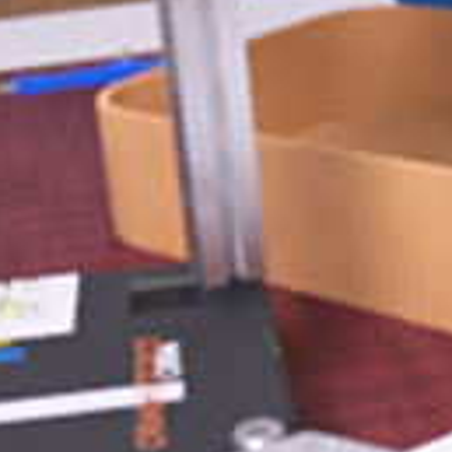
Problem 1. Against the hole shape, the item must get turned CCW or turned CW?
CW
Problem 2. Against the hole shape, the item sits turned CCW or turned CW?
CCW
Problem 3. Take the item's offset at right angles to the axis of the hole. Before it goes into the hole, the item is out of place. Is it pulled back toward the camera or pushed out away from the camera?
Pulled back
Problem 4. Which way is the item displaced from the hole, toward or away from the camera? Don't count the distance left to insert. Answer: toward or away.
toward
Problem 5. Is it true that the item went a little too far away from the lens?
No
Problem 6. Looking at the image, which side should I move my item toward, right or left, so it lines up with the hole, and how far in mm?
Left, 10.3 mm
